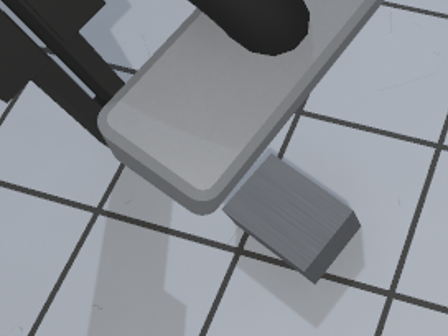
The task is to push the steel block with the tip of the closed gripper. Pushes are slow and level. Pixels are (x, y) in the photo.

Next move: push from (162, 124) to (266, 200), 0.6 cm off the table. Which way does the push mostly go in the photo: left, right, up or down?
right

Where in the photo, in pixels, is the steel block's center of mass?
(293, 217)

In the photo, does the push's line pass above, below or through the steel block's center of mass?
Through it

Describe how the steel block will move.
It slides along with almost no turn.
